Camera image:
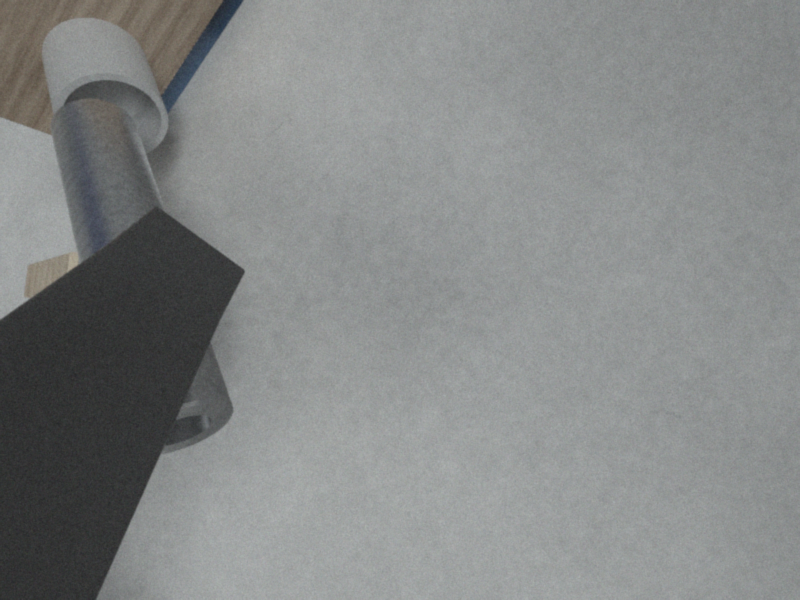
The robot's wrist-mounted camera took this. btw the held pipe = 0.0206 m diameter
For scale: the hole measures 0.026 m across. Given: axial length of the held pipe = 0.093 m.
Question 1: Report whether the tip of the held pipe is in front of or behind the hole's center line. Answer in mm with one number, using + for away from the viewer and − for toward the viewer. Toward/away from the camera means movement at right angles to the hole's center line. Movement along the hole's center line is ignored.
-5
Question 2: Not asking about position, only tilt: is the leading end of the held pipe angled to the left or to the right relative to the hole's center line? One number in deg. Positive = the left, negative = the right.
1
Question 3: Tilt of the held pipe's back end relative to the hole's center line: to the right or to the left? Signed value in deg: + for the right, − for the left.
1
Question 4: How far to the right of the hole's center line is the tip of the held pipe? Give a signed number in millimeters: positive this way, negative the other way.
-5
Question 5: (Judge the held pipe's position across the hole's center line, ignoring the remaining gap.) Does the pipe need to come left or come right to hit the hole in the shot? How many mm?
Right, 5 mm
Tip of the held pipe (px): (95,132)
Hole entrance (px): (114,120)
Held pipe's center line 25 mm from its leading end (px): (113,193)
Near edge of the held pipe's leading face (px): (85,98)
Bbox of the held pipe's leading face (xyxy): [50, 98, 137, 162]
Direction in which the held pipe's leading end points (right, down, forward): [-0.45, -0.78, 0.44]
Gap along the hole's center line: 12 mm
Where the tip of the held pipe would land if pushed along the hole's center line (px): (89,106)
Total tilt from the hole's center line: 1°
